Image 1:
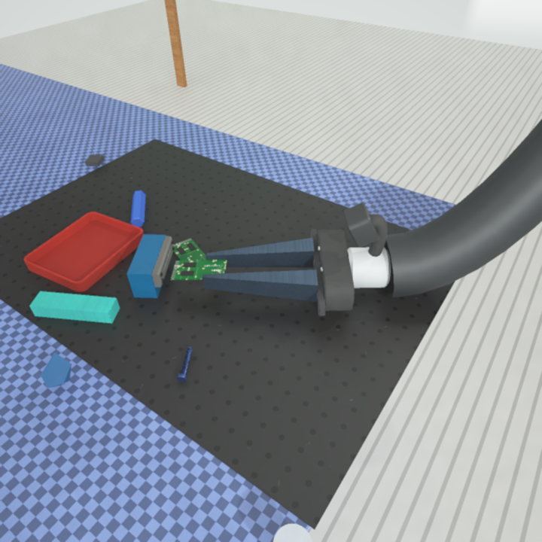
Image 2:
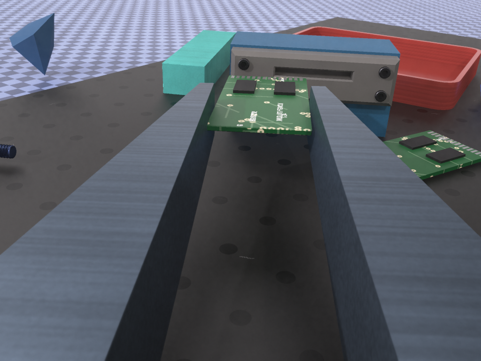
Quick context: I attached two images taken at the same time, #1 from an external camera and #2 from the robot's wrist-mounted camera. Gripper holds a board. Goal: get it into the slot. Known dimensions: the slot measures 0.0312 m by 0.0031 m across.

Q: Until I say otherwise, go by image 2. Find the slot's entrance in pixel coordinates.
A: (313, 74)
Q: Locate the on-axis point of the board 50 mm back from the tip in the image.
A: (260, 121)
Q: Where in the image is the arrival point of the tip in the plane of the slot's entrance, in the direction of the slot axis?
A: (268, 70)
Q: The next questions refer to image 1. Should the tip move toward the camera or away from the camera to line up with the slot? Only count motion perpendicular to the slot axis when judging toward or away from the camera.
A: away
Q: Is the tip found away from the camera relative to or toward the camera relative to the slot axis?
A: toward
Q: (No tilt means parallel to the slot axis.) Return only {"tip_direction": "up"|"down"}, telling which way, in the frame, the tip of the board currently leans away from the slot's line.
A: {"tip_direction": "down"}
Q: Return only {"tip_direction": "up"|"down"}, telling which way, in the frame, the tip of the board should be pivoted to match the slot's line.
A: {"tip_direction": "up"}
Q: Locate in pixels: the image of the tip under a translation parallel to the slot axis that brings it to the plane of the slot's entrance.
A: (163, 269)
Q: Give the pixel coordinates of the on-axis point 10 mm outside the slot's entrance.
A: (175, 259)
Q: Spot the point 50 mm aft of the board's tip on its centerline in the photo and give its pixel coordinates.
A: (218, 269)
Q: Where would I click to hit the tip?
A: (173, 269)
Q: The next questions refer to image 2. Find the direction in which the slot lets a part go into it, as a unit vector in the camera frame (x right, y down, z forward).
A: [0.10, -0.46, 0.88]
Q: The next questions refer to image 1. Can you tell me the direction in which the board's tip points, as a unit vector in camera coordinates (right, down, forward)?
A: [-1.00, 0.00, 0.06]
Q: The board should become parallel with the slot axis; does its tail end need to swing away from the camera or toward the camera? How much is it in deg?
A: away, 1 degree
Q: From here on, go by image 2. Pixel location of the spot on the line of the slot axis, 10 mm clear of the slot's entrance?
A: (314, 81)
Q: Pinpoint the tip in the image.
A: (267, 78)
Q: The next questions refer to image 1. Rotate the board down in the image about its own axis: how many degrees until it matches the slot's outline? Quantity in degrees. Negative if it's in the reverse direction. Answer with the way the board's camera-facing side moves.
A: -1
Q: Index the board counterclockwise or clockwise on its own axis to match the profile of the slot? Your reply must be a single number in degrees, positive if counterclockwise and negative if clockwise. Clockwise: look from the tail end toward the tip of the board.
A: -1
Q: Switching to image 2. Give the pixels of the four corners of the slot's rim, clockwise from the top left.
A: (275, 68), (353, 72), (352, 80), (274, 75)
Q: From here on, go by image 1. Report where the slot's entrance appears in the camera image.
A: (166, 259)
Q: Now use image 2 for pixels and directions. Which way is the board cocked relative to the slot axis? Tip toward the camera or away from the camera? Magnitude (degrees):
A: away, 2 degrees
